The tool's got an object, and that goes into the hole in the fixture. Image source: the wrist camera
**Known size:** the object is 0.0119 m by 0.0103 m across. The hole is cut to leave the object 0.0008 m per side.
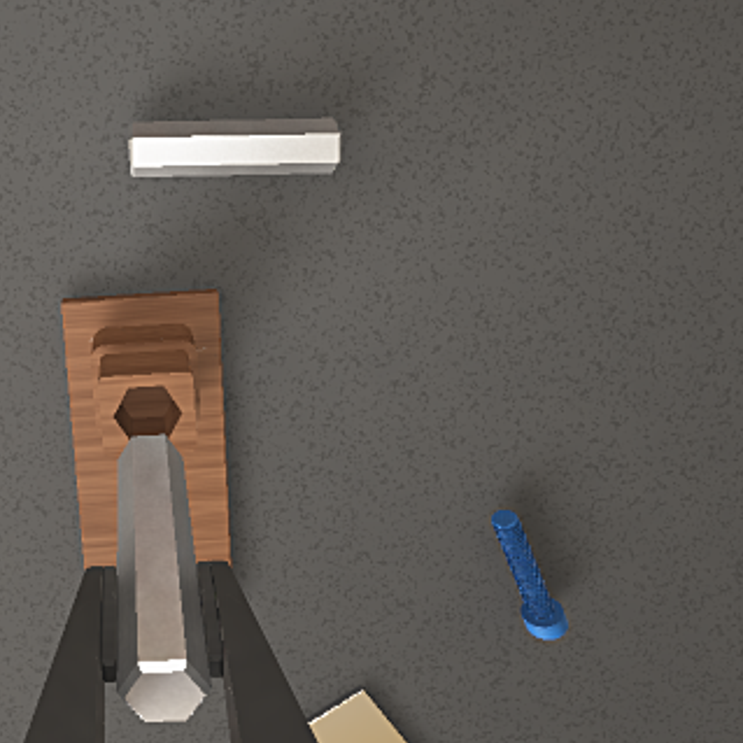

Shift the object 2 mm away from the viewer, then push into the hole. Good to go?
Not yet. That move goes the wrong way. Tilt the object's tail end 10 degrees toward the viewer, pivoting on its tip. Shift the object 2 mm toward the viewer. Then guide it straight in.

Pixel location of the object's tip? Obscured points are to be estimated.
(149, 456)

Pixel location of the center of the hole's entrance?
(147, 414)

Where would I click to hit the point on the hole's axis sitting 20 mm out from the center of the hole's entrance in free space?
(151, 469)

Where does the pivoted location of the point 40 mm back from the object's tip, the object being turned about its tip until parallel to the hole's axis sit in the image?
(160, 621)

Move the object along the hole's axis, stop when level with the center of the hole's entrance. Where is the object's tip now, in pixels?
(147, 424)
